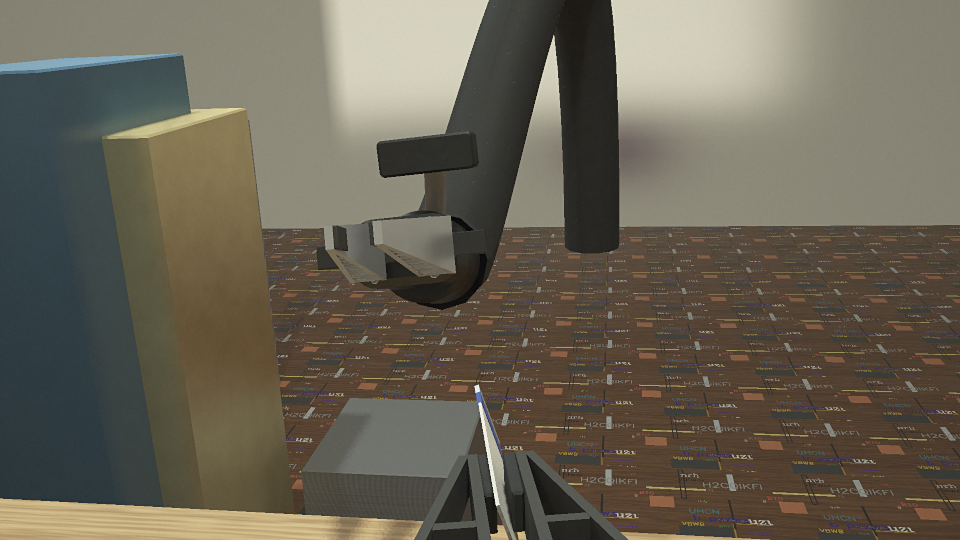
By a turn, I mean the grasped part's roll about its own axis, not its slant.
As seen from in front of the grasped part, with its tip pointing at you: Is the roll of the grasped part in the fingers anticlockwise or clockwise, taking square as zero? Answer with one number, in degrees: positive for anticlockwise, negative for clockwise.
-16
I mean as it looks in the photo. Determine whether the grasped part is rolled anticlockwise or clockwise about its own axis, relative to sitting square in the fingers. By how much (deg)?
anticlockwise, 16°
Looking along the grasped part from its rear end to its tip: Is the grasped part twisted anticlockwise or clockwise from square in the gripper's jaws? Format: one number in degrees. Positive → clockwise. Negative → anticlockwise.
-16
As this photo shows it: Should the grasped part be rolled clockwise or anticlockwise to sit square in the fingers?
clockwise
